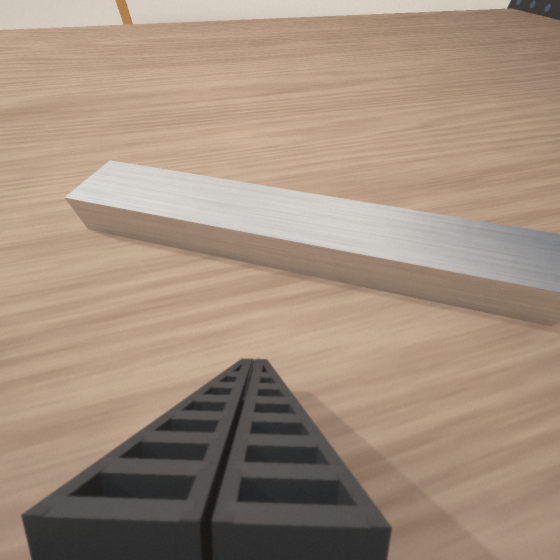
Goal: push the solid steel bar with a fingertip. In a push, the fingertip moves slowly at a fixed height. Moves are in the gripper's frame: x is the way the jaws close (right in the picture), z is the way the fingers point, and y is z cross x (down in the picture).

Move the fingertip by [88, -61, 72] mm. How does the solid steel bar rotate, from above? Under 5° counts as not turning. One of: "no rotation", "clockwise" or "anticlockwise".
anticlockwise
